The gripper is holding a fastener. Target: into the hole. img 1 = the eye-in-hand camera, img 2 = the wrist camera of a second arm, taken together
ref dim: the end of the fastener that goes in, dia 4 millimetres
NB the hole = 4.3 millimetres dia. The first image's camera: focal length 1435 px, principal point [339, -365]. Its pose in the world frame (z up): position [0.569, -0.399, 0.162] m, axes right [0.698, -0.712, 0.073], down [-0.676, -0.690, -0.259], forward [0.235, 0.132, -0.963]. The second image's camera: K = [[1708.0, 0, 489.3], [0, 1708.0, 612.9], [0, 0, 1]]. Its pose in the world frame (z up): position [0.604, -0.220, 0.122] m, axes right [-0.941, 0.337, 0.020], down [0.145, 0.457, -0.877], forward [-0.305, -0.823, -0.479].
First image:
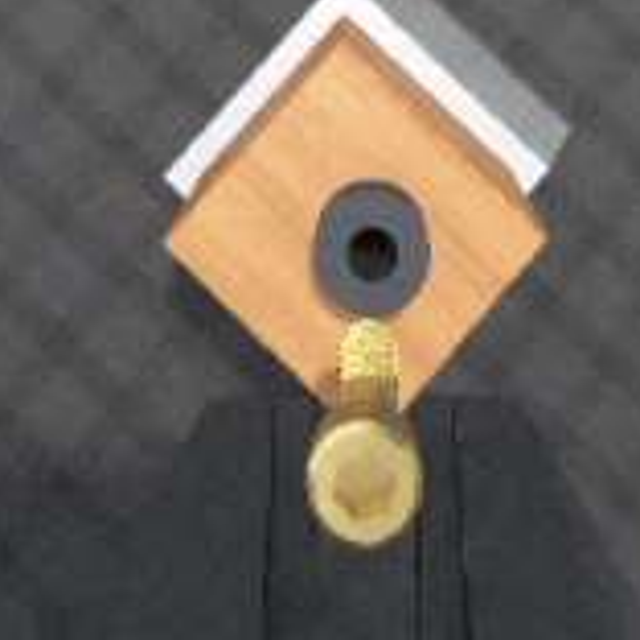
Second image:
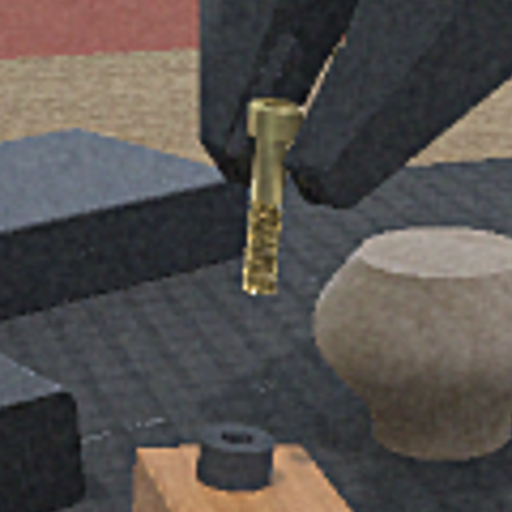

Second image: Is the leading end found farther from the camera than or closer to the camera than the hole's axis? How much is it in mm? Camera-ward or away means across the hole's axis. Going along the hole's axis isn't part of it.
Farther, 1.0 mm
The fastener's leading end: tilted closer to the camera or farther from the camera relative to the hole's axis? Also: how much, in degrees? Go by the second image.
0°
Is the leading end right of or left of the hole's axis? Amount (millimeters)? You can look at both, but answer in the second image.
Right, 1.1 mm
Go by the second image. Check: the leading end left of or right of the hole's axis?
Right
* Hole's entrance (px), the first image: [372, 254]
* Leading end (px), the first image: [368, 349]
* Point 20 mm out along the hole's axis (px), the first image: [374, 330]
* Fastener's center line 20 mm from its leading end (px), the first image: [364, 468]
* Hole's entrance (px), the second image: [237, 438]
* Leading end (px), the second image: [258, 289]
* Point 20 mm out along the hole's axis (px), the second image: [249, 284]
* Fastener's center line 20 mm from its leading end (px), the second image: [274, 125]
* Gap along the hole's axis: 19.2 mm
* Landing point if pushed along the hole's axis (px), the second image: [246, 436]
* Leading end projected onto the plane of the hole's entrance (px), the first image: [366, 273]
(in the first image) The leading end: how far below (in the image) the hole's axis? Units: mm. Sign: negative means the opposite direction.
1.4
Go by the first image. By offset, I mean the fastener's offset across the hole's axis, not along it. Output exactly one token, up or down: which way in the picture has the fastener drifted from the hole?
down
